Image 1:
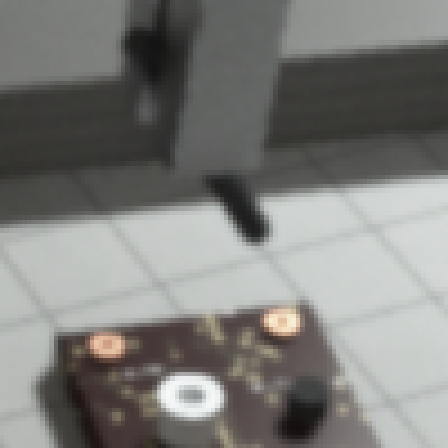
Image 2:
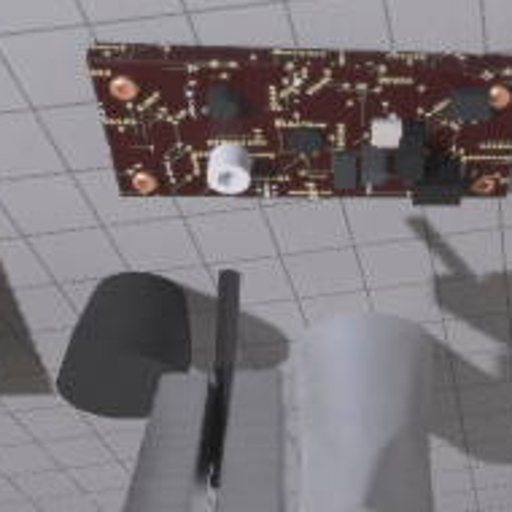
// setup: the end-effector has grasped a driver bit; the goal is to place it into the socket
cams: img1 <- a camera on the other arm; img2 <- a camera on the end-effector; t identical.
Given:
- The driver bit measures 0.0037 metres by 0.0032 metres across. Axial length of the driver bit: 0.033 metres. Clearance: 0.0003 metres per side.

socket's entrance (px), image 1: x=190, y=395
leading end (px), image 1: x=258, y=234
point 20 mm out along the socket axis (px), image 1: x=202, y=264
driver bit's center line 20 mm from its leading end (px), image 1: x=186, y=119
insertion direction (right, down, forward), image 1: [-0.07, 0.72, 0.69]
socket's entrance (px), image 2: x=228, y=179
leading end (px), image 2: x=229, y=271
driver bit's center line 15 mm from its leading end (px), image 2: x=226, y=365
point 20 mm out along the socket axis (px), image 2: x=218, y=264
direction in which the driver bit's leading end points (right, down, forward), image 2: [-0.03, -0.97, 0.22]
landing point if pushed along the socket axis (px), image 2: x=242, y=158
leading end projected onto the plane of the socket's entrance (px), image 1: x=240, y=404
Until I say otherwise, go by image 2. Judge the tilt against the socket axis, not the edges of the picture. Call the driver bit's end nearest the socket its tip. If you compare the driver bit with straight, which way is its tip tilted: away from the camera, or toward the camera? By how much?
Toward the camera, 30 degrees
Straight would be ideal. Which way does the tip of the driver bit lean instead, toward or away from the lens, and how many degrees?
Toward the lens, 30°
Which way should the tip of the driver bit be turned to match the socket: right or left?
Right
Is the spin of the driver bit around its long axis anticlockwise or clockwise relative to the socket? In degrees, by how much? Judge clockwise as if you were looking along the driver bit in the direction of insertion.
Unclear from this view: probably between 22 deg clockwise and 13 deg anticlockwise. A closer look or another angle would help.
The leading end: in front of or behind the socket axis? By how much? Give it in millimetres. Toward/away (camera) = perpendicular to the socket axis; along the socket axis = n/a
5.9 mm in front
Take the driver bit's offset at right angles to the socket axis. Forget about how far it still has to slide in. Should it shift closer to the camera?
No
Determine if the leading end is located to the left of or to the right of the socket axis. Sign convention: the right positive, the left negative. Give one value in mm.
1.9
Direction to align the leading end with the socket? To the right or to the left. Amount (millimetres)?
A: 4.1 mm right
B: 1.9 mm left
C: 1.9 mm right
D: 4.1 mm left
B
